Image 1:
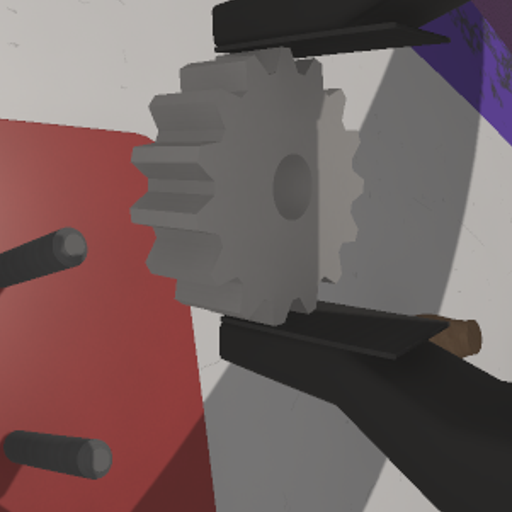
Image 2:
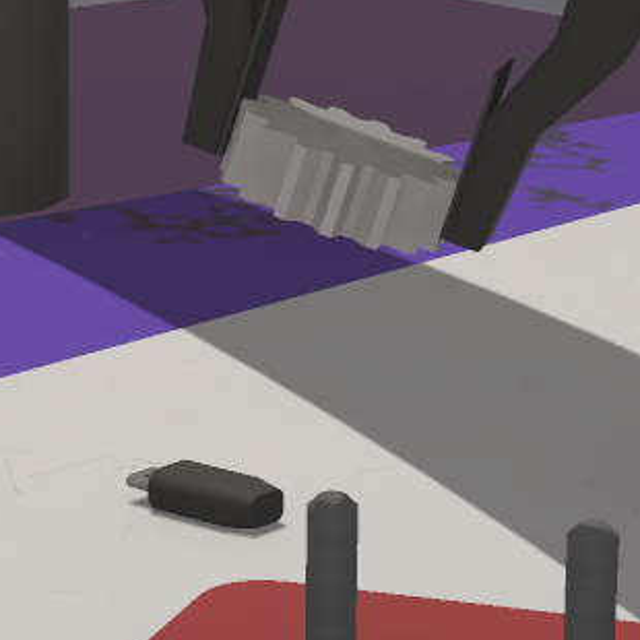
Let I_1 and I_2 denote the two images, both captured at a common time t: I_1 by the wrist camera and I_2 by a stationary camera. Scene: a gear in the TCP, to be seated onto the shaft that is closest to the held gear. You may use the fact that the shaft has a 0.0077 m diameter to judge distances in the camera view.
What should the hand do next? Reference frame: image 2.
Tilt the gear's back end 17 degrees to the left and 2 degrees away from the viewer, pivoting on its leading end. Shift the gear 1 mm to the right and 3 mm away from the viewer. Then push it straight on.
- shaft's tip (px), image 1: (74, 245)
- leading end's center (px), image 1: (227, 184)
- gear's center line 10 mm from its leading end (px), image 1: (288, 186)
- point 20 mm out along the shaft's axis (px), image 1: (138, 222)
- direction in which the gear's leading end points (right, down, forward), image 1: [-0.64, -0.02, 0.77]
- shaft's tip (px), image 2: (332, 494)
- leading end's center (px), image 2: (331, 207)
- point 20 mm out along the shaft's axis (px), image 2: (334, 365)
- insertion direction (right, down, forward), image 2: [-0.04, 0.96, 0.29]
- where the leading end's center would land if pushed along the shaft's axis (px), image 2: (327, 501)
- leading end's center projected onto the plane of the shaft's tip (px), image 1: (59, 246)
